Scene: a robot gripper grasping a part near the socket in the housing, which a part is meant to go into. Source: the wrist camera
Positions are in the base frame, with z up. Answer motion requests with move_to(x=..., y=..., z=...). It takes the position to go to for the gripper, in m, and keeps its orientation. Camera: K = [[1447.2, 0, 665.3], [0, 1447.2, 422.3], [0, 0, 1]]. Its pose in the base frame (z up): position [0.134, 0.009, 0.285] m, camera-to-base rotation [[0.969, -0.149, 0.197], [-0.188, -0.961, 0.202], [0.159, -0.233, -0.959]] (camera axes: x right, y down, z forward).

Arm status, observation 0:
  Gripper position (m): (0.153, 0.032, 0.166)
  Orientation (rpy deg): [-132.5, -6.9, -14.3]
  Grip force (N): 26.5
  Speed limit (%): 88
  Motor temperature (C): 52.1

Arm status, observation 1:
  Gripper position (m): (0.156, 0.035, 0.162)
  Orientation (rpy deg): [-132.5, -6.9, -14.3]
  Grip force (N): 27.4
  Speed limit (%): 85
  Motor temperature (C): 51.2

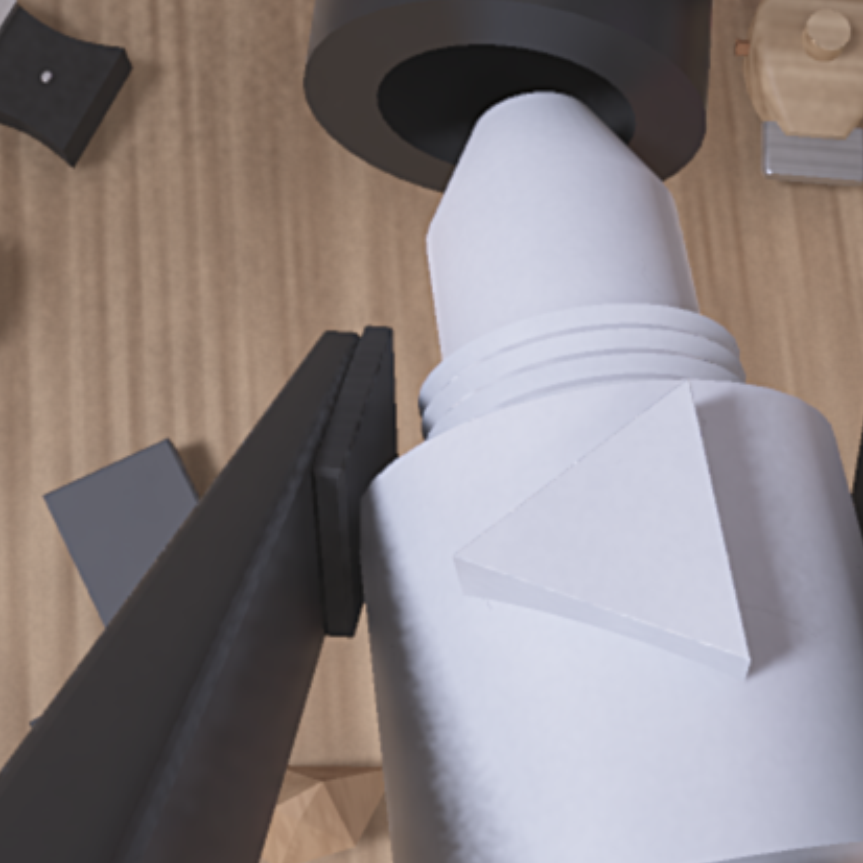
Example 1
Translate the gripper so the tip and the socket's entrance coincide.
move_to(x=0.154, y=0.037, z=0.161)
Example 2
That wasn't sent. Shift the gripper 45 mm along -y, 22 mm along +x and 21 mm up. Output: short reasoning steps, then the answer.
Now at (0.156, 0.035, 0.162)
Move by (0.022, -0.045, 0.021)
x: 0.156 + 0.022 = 0.178
y: 0.035 - 0.045 = -0.010
z: 0.162 + 0.021 = 0.183
=> move_to(x=0.178, y=-0.010, z=0.183)
